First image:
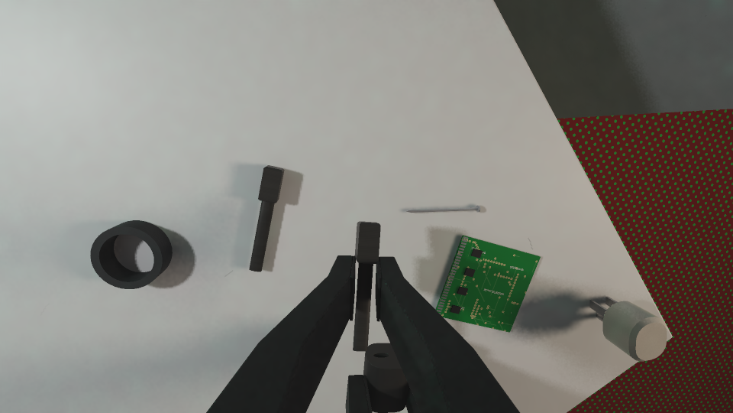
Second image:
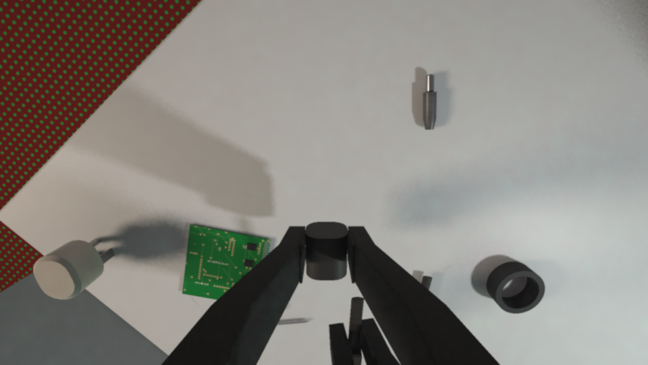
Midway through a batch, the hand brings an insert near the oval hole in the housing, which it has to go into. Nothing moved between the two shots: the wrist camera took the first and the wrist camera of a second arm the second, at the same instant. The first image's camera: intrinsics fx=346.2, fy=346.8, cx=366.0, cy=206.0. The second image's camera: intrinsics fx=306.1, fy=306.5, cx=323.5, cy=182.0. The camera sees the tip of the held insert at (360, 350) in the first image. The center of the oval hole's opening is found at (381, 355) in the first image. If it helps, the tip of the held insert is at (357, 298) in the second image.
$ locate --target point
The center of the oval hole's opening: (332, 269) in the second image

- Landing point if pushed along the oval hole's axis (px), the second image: (358, 281)
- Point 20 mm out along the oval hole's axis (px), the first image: (384, 321)

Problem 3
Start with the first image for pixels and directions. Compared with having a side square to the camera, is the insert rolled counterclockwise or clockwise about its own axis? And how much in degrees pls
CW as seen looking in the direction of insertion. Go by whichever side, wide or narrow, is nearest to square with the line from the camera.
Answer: Hard to tell from this view: probably between 4° counterclockwise and 32° counterclockwise. I'd look again from closer, or from another side.
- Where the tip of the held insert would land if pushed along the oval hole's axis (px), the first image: (358, 370)

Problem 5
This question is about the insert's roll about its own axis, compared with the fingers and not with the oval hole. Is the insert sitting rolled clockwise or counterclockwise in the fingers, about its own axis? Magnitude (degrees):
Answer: Hard to tell from this view: probably between 12° clockwise and 17° counterclockwise. A closer look or another angle would help.

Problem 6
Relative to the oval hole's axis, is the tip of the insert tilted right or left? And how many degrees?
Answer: 1° right

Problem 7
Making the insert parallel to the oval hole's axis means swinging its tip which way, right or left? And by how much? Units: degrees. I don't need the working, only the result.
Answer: 1° left
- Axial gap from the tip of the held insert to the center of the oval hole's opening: 11.5 mm

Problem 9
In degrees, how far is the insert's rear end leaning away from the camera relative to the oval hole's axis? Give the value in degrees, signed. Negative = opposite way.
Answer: +11

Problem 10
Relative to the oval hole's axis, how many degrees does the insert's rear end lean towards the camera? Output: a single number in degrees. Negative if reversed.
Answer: -11
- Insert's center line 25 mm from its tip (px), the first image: (363, 300)

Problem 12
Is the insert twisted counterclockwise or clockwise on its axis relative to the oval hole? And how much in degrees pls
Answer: Can't tell exactly from this view: probably between 15° clockwise and 14° counterclockwise. A closer look or another angle would help.

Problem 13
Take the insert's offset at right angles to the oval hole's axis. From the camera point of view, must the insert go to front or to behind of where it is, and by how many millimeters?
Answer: To behind, 15.1 mm

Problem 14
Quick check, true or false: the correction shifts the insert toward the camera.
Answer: False
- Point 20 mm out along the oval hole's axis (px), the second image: (332, 297)

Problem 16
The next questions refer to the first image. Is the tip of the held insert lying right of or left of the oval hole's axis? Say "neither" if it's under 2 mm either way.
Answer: Left
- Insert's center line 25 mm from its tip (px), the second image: (355, 327)
